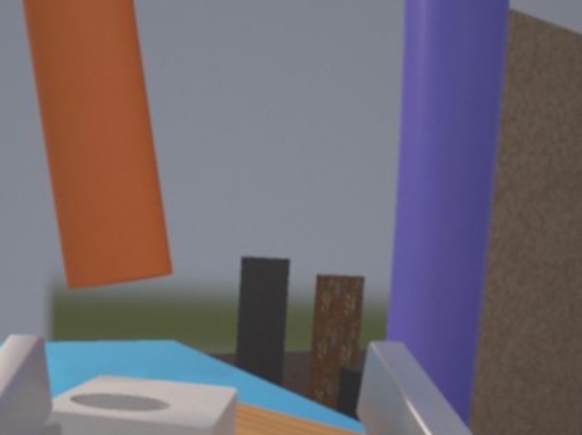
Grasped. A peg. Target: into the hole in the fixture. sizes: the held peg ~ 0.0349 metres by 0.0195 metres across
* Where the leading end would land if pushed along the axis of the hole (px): (116, 404)
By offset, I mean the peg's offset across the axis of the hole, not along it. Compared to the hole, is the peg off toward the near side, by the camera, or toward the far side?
Toward the near side, 2.9 mm.
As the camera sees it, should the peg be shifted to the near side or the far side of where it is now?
the far side
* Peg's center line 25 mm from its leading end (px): (107, 203)
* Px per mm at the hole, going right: 3.0
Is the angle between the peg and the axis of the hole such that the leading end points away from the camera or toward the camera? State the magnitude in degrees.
5 deg toward
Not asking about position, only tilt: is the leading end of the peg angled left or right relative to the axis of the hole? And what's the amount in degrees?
10 deg right
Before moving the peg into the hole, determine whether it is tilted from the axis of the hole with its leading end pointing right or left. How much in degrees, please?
10 deg right
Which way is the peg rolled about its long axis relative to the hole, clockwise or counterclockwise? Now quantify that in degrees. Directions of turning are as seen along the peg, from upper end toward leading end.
3 deg counterclockwise
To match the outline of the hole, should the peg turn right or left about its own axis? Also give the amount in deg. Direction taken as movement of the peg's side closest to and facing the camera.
3 deg left
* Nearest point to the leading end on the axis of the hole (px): (123, 281)
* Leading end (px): (119, 281)
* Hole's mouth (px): (119, 401)
